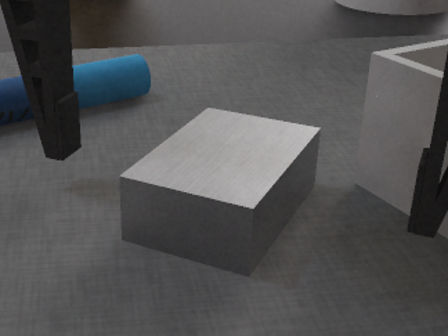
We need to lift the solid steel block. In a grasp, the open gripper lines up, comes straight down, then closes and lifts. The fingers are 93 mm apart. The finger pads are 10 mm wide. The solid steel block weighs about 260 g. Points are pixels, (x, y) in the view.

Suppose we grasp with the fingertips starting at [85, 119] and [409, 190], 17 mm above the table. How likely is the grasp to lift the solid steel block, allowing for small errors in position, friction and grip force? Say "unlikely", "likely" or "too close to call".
too close to call
